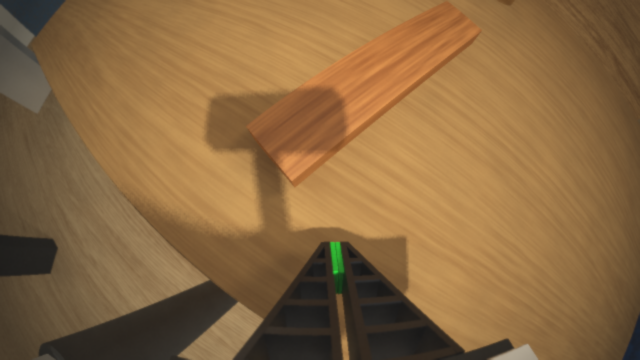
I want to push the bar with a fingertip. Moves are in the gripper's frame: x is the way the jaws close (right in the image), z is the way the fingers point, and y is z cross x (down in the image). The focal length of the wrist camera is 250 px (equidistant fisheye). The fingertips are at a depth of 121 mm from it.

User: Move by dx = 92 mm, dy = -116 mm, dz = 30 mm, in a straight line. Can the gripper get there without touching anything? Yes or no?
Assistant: Yes

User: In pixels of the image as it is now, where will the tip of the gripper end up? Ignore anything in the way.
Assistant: (484, 43)

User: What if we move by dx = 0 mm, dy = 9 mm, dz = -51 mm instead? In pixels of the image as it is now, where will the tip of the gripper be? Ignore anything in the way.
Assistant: (342, 350)

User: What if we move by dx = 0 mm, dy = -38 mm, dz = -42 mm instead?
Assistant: (350, 229)

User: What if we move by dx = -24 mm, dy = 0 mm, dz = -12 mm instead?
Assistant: (282, 267)

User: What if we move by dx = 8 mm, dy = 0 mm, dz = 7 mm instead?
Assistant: (347, 244)
